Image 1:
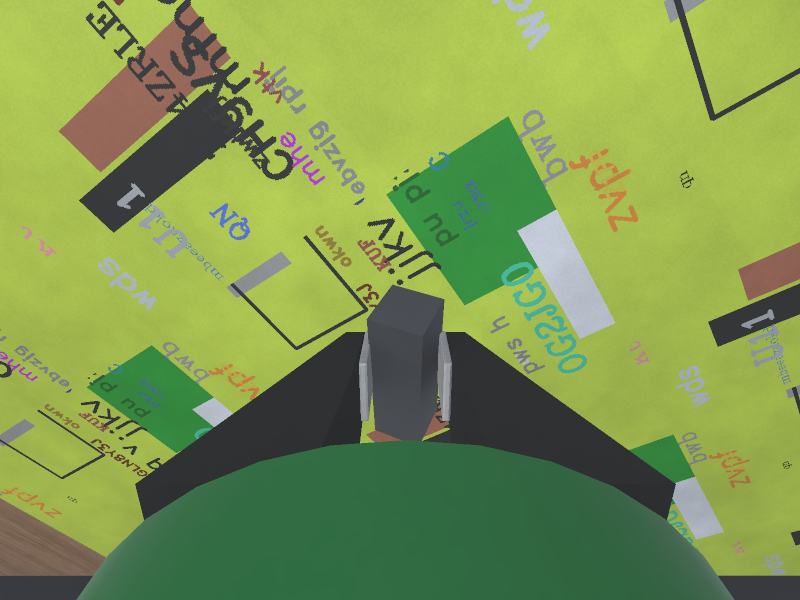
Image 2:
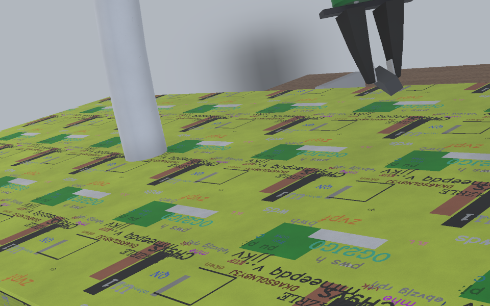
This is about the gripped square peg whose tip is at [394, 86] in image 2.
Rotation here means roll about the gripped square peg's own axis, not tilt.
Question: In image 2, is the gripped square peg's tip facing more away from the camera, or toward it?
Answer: toward
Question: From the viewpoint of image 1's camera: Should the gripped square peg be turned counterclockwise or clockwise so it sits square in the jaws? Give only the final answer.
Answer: counterclockwise
